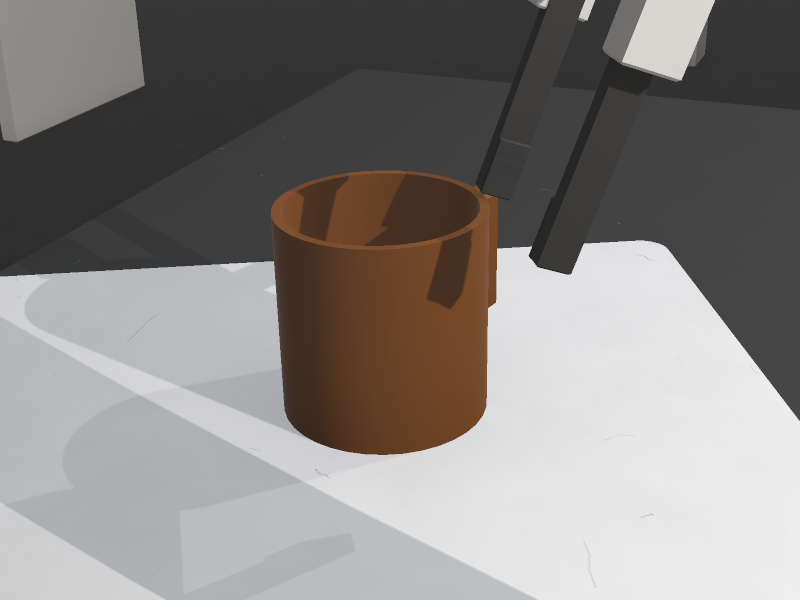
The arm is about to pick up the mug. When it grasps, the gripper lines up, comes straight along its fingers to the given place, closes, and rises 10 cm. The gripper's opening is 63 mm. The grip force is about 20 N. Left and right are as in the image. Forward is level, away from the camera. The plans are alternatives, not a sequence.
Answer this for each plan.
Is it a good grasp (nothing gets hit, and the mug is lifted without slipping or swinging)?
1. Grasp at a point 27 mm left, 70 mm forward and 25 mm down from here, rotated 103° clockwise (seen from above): No.
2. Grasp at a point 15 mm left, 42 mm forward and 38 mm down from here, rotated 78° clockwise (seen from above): Yes.
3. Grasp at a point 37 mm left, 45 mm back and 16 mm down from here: No.
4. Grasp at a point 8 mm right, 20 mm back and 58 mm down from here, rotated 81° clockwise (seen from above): No.
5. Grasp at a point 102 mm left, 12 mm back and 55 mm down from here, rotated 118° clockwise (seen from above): No.
